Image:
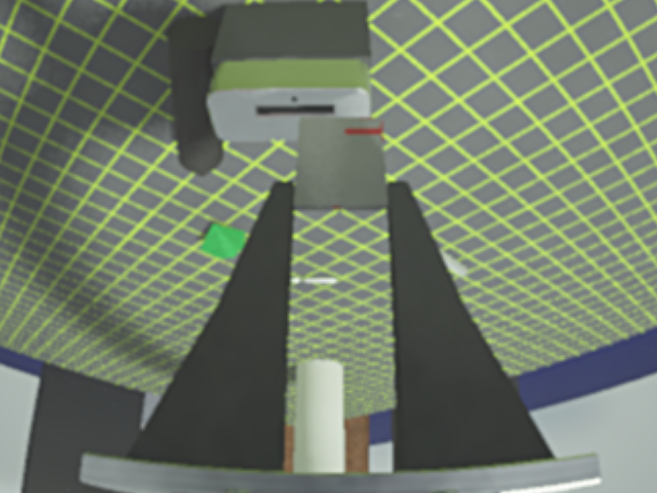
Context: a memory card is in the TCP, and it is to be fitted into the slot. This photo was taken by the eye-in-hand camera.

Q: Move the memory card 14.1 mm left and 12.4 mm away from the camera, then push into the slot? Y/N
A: Yes. It's already straight, so go ahead.

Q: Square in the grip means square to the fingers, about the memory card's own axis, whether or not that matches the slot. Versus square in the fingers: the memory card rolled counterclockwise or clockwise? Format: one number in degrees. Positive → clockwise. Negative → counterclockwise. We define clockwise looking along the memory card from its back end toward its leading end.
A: 0.0
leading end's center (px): (340,119)
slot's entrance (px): (295,110)
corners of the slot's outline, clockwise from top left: (255,107), (334,106), (334,115), (257,115)
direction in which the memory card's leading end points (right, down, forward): [0.00, -0.83, 0.56]
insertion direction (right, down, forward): [0.00, -0.83, 0.56]
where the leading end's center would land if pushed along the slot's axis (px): (340,84)
